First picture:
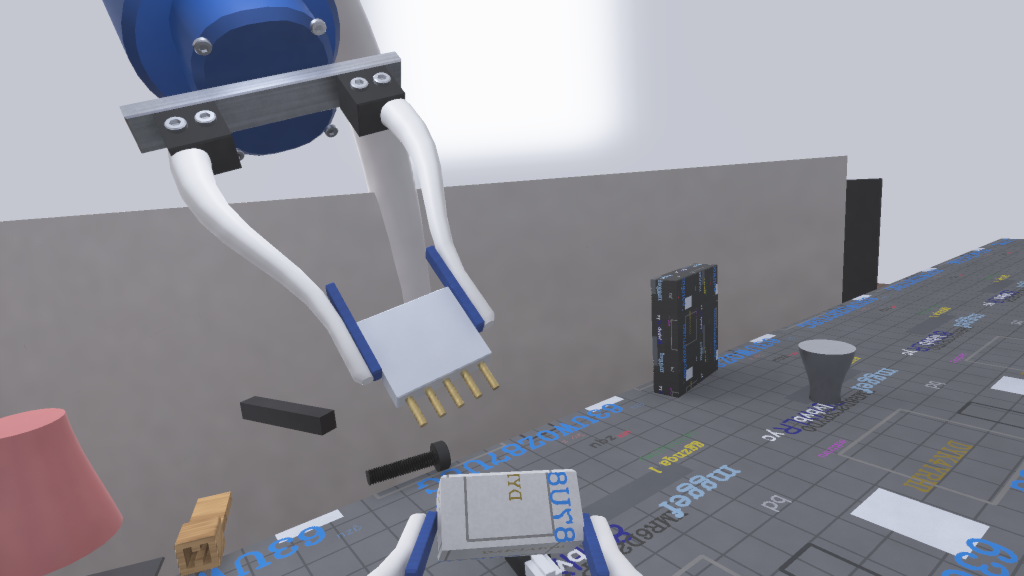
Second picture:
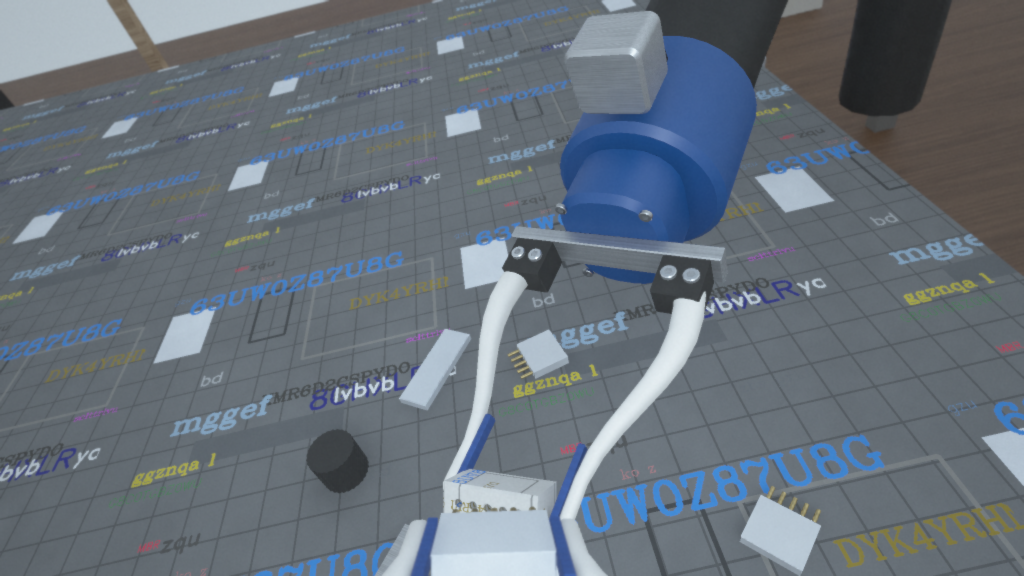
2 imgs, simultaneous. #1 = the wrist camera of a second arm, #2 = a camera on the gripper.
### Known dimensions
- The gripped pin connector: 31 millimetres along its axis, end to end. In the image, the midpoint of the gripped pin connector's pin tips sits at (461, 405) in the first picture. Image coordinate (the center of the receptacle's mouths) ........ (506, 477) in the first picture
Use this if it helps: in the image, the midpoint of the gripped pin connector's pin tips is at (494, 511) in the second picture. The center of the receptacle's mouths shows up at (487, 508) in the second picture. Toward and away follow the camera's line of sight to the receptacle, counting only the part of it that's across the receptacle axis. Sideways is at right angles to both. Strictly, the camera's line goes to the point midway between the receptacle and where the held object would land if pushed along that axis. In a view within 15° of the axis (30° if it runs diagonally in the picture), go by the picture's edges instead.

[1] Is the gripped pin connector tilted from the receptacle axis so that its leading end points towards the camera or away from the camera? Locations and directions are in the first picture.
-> Away
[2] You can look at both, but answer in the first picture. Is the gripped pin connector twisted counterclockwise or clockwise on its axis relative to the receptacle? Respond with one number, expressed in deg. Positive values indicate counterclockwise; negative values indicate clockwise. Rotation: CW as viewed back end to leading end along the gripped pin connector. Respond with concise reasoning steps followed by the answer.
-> Across its leading end, its midline runs from (420, 426) to (499, 386)
Matched to the receptacle, that would run from (420, 427) to (499, 386)
So it's rolled about 1° counterclockwise
Final answer: 1
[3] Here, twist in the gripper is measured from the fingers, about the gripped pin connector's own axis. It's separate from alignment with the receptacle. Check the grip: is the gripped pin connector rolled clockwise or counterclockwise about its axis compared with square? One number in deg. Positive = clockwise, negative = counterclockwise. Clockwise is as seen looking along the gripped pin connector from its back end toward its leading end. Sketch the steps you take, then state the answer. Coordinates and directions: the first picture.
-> Across its leading end, its midline runs from (420, 426) to (499, 386)
Square in the fingers, that would run from (420, 427) to (499, 386)
So it's rolled about 1° counterclockwise
Final answer: -1
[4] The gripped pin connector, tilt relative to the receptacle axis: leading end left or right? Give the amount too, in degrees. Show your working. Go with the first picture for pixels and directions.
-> Leading end at (461, 405)
30 mm back along its center line: (405, 313)
If it were straight, that would be at (456, 301)
The difference has a component of 51.4 px left
At about 3.75 px/mm, that's 51.4 / 3.75 = 13.7 mm
Its back end leans asin(13.7 / 30) = 27° that way, so its leading end points right
Final answer: Right, 27°
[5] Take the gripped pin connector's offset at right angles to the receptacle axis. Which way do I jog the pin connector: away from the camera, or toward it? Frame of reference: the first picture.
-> away
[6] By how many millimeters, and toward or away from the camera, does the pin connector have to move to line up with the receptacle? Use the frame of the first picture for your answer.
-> 7.5 mm away from the camera.
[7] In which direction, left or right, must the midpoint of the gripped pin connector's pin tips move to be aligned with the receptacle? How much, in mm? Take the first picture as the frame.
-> Right, 9.7 mm
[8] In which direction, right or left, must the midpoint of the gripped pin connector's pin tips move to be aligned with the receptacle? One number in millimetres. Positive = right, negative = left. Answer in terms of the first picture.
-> 9.7
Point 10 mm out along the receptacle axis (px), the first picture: (502, 437)
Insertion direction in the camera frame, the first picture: [0.09, 0.84, -0.54]
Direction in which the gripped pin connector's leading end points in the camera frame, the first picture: [0.54, 0.74, -0.41]
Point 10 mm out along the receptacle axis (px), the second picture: (470, 520)
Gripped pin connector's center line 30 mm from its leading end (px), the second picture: (493, 565)
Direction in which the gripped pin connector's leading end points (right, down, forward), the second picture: [-0.04, 0.01, 1.00]
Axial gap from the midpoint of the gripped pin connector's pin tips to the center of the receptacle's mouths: 16.1 mm
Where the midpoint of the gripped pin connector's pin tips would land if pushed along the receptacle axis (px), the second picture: (519, 493)
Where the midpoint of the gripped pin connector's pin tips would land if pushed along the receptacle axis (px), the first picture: (464, 472)
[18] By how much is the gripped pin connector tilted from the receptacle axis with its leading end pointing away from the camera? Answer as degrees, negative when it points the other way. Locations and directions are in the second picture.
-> 22
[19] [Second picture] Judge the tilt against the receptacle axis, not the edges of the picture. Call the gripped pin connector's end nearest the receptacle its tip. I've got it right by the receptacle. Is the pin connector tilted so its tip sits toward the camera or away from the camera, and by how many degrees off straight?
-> Tip away from the camera, 22°
